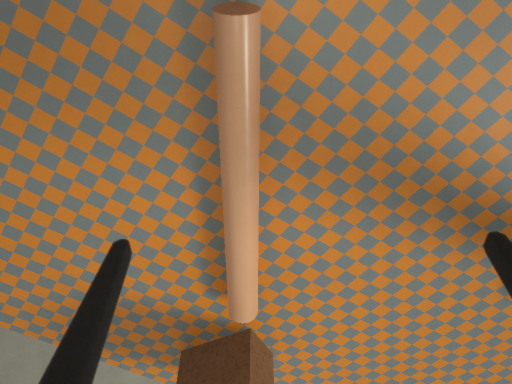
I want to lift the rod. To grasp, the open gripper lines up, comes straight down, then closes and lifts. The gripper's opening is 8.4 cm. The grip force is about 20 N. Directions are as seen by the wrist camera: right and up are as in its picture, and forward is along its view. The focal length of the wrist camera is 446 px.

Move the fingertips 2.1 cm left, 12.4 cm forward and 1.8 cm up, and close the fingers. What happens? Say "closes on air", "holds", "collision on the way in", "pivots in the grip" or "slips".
holds

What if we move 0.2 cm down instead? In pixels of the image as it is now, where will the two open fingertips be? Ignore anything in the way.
(130, 255) and (485, 248)

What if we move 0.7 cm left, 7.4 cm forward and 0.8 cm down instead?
(164, 244) and (372, 240)

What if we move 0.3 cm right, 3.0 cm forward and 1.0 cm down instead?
(167, 267) and (443, 261)

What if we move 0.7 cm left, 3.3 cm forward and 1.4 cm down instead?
(137, 279) and (407, 274)
